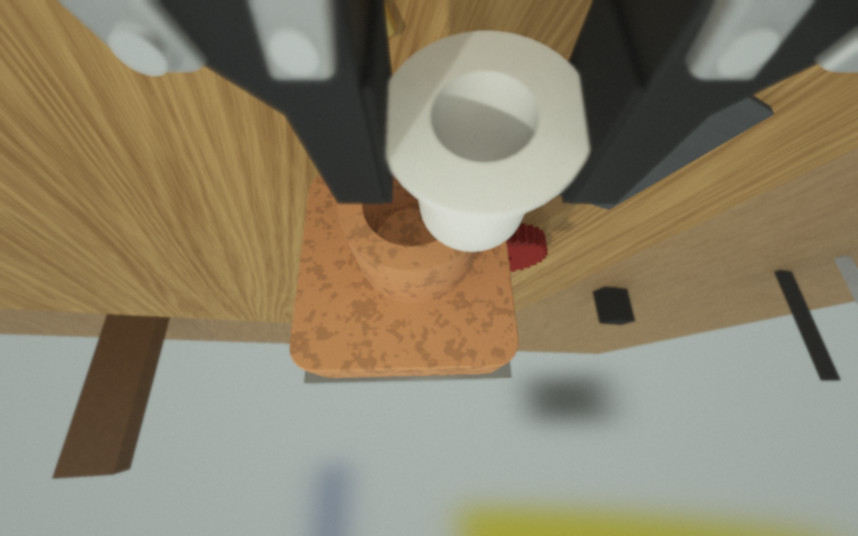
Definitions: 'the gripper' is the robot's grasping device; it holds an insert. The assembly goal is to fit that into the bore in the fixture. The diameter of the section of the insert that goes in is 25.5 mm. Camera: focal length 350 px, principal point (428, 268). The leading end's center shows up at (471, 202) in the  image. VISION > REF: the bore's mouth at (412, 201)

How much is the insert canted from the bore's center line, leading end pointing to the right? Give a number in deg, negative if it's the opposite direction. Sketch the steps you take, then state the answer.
Leading end at (471, 202)
30 mm back along its center line: (483, 120)
If it were straight, that would be at (491, 102)
The difference has a component of 8.4 px to the left
At about 6.08 px/mm, that's 8.4 / 6.08 = 1.4 mm
Its rear end leans asin(1.4 / 30) = 3° that way, so its leading end points to the right
Answer: 3

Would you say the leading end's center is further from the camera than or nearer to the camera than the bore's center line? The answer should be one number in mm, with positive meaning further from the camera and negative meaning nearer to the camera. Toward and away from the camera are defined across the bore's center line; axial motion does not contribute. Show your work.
Leading end at (471, 202), bore at (412, 201)
Gap along the axis ≈ 12.1 mm
Pushed straight in, it lands at (466, 226)
Its miss has a component of 22.4 px nearer to the camera
Scale that way ≈ 3.07 px/mm
Offset = 22.4 / 3.07 = 7.3 mm
Answer: -7.3

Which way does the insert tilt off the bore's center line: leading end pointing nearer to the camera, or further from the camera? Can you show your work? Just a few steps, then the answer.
If it were straight, the insert would be seen about 34° from end-on
It's seen about 26° from end-on
Its rear end leans 34 - 26 = 8° nearer to the camera, so its leading end points further from the camera
Answer: Further
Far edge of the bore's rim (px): (415, 161)
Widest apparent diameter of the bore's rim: 100 px
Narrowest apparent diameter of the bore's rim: 84 px
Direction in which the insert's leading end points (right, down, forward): [0.05, 0.27, 0.96]
